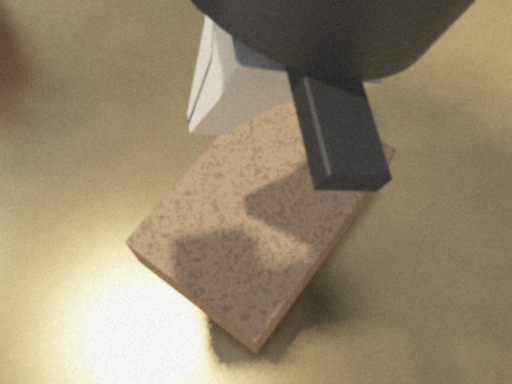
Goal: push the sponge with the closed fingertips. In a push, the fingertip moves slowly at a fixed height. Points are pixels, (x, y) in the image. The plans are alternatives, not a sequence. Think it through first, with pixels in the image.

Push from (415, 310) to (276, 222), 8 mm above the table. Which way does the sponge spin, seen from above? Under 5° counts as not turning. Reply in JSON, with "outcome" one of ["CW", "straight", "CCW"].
Center of mass: (265, 207)
Looking along the push, its line passes 1 mm left of the center of mass.
That leaves almost no lever to turn it.
Answer: {"outcome": "straight"}

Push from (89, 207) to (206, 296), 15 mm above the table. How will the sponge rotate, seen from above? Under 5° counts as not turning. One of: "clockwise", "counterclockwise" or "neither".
Center of mass: (265, 207)
Looking along the push, its line passes 45 mm right of the center of mass.
Pushing on the right turns it counterclockwise.
Answer: counterclockwise

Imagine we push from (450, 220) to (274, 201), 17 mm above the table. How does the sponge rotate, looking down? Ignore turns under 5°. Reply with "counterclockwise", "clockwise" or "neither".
Center of mass: (265, 207)
Looking along the push, its line passes 2 mm right of the center of mass.
The fingertip meets that side 30° from head-on, so it slides along it, and the force ends up right of the center of mass.
That turns it counterclockwise.
Answer: counterclockwise

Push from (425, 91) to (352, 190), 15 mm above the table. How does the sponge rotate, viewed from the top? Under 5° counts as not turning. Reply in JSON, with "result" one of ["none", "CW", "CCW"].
Center of mass: (265, 207)
Looking along the push, its line passes 26 mm left of the center of mass.
Pushing on the left turns it clockwise.
Answer: {"result": "CW"}

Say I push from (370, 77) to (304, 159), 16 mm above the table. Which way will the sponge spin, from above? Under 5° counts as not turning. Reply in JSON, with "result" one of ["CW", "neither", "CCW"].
Center of mass: (265, 207)
Looking along the push, its line passes 1 mm left of the center of mass.
That leaves almost no lever to turn it.
Answer: {"result": "neither"}

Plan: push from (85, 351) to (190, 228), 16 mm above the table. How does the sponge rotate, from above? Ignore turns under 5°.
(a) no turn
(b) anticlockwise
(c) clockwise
Center of mass: (265, 207)
Looking along the push, its line passes 19 mm left of the center of mass.
Pushing on the left turns it clockwise.
Answer: c
